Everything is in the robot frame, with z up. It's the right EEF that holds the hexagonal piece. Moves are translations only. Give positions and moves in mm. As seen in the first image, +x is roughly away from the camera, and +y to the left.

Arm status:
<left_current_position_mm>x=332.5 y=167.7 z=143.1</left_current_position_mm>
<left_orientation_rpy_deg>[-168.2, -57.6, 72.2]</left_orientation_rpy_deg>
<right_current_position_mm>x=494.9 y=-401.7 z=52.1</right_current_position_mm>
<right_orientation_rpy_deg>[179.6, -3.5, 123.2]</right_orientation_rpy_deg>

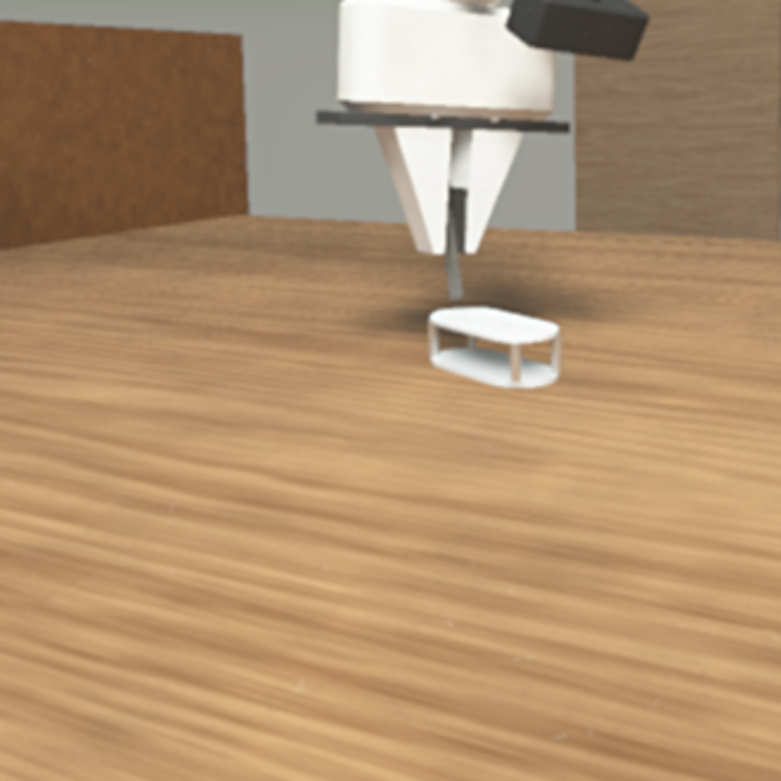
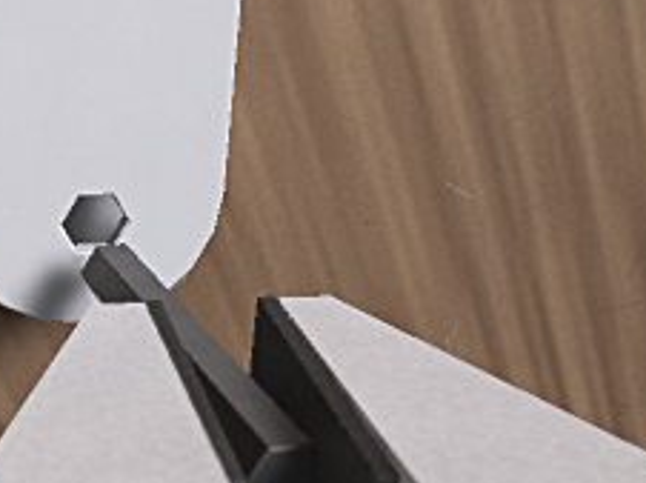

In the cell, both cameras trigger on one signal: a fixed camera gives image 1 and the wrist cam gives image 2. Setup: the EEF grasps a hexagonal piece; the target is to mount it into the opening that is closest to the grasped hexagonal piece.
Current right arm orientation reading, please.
[179.6, -3.5, 123.2]
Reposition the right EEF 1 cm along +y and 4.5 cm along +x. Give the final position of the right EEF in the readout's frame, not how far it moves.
x=539.9 y=-391.7 z=52.1
